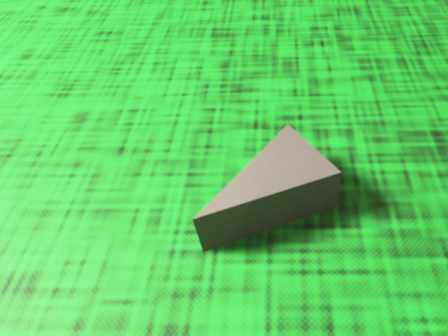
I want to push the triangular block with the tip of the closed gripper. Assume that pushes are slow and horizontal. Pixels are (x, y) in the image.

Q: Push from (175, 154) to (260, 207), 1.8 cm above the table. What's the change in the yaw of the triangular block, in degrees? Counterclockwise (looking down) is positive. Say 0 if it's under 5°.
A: 54
